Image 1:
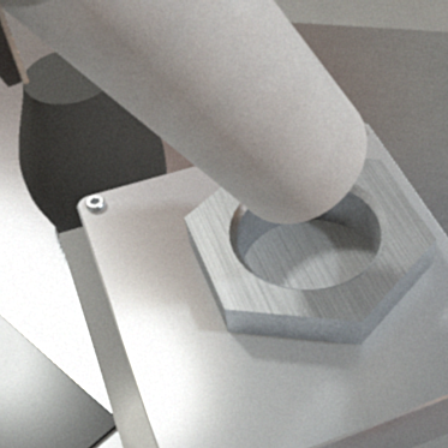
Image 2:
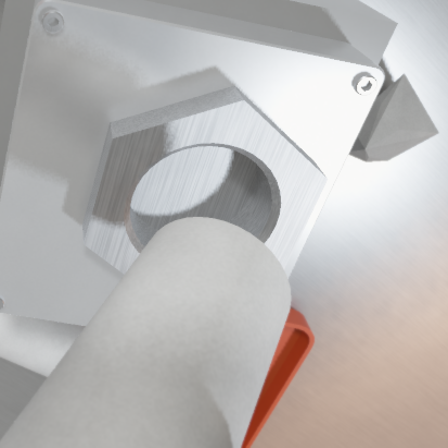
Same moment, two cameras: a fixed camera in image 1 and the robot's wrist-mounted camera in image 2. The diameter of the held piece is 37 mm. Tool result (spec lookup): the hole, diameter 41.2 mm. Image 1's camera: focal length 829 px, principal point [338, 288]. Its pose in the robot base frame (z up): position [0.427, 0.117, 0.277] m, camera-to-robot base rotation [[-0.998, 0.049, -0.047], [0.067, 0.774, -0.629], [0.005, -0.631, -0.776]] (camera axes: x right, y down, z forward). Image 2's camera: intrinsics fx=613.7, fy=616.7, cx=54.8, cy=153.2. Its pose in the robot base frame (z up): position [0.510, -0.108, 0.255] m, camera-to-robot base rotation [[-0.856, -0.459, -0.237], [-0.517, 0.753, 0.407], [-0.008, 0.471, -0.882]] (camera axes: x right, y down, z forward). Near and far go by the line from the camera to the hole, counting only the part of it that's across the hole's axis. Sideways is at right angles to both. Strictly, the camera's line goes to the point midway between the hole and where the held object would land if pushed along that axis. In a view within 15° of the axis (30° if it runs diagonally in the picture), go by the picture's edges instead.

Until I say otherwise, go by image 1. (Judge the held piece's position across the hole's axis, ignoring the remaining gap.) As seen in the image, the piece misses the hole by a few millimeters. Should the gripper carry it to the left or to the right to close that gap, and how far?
To the right, 2 mm
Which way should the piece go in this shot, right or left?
It should go right.
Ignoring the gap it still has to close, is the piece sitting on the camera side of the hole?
Yes
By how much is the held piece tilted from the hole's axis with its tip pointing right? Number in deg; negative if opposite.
24.8
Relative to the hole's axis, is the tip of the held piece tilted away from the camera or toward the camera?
away
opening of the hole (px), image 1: [309, 228]
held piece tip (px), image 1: [299, 156]
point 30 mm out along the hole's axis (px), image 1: [306, 147]
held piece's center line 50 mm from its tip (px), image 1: [190, 43]
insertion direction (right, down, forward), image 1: [-0.01, 0.63, 0.78]
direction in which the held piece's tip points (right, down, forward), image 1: [0.40, 0.32, 0.86]
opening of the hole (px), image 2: [201, 212]
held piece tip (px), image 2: [213, 282]
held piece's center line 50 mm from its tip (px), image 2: [130, 435]
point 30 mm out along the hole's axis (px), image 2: [226, 280]
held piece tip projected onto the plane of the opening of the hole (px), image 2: [191, 216]
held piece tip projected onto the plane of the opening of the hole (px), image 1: [302, 235]
